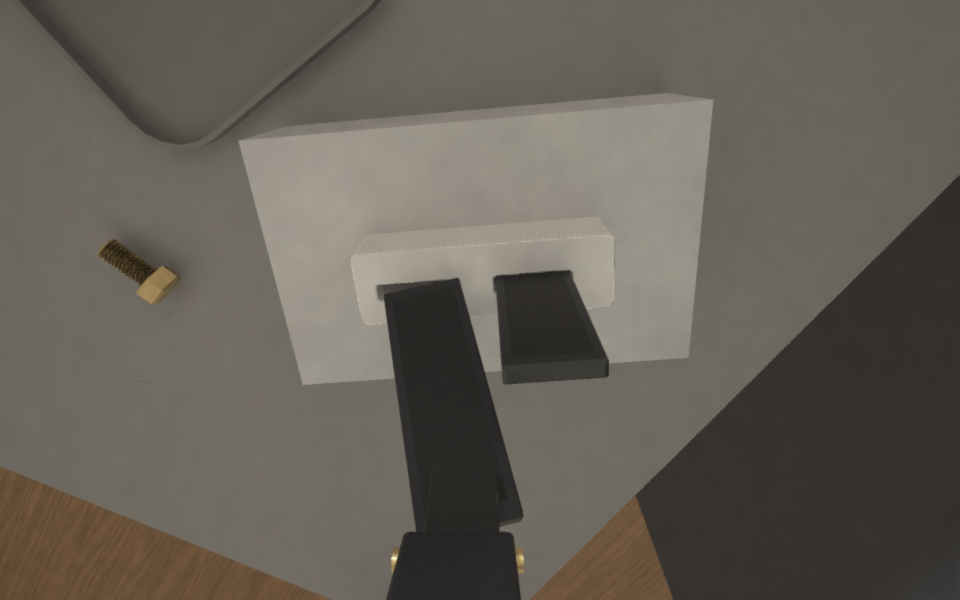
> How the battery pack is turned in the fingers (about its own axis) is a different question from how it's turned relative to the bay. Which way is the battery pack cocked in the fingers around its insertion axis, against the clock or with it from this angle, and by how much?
Against the clock, 11°
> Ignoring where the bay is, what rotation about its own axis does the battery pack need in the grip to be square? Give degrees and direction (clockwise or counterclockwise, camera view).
11° clockwise
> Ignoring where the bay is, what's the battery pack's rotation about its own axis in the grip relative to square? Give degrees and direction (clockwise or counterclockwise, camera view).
11° counterclockwise
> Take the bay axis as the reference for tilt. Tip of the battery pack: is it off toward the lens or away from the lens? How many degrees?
Toward the lens, 21°
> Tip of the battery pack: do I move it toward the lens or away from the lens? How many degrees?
Away from the lens, 21°
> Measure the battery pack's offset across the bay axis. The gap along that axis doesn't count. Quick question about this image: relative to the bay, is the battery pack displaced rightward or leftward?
It's displaced rightward.
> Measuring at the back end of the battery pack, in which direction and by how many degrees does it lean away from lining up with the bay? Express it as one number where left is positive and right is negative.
-19°
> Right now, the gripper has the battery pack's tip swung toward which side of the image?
Left
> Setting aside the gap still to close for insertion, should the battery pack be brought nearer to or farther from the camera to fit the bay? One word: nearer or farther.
farther
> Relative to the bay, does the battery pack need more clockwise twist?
Yes.
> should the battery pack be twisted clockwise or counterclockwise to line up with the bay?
clockwise
